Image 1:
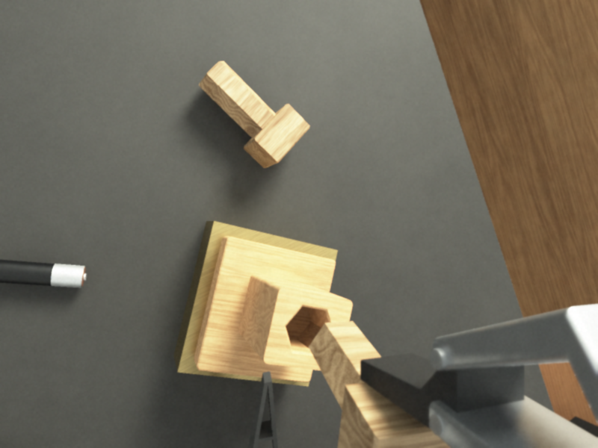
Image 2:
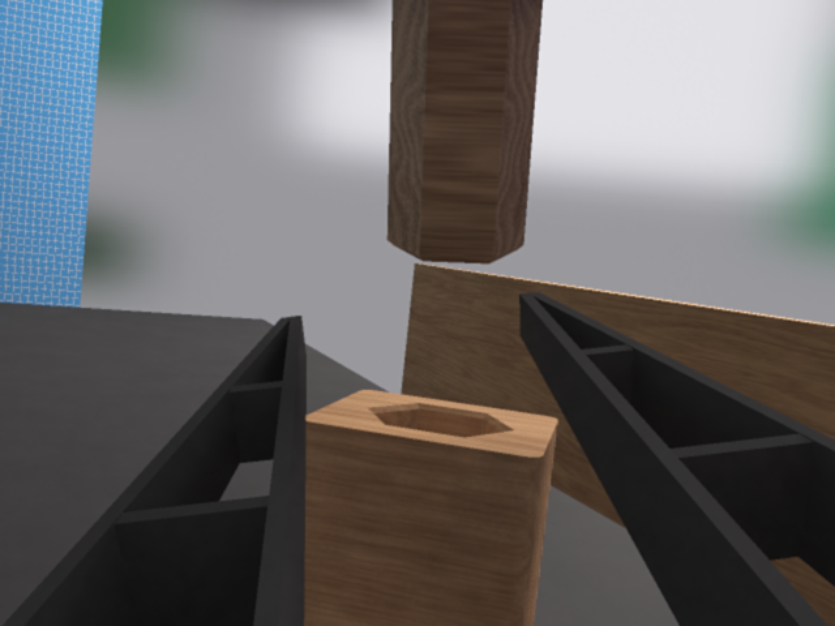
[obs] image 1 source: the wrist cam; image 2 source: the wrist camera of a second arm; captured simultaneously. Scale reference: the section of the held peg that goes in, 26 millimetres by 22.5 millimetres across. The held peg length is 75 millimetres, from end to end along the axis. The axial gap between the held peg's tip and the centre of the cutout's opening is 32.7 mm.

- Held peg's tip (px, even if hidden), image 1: [335, 343]
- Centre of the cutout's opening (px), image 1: [309, 330]
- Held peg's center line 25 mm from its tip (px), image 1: [357, 376]
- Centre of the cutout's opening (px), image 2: [439, 418]
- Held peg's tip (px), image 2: [455, 247]
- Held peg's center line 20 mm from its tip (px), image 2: [460, 141]
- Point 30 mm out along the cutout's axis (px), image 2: [456, 262]
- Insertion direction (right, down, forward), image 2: [-0.10, 0.99, 0.08]
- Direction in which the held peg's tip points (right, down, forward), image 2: [-0.03, 0.94, 0.34]
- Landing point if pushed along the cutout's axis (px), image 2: [436, 416]
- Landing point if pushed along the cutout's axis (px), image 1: [309, 327]
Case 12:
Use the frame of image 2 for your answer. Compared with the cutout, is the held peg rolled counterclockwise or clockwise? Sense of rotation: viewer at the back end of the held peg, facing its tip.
Counterclockwise
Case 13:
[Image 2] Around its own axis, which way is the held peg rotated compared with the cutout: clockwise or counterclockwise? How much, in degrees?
13° counterclockwise
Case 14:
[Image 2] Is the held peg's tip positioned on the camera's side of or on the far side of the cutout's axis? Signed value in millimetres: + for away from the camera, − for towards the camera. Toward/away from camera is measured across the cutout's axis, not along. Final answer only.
1.9
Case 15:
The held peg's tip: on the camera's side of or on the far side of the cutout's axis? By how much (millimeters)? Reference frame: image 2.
1.9 mm to the far side
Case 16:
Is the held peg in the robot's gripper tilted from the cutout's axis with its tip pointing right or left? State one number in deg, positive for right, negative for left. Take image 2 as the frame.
3
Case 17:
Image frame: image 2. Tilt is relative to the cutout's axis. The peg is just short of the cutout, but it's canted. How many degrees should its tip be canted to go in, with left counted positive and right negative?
+3°
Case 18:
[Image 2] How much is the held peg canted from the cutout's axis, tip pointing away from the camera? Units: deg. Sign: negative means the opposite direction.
15
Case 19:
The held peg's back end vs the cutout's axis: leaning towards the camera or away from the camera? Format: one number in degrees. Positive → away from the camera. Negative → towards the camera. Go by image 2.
-15
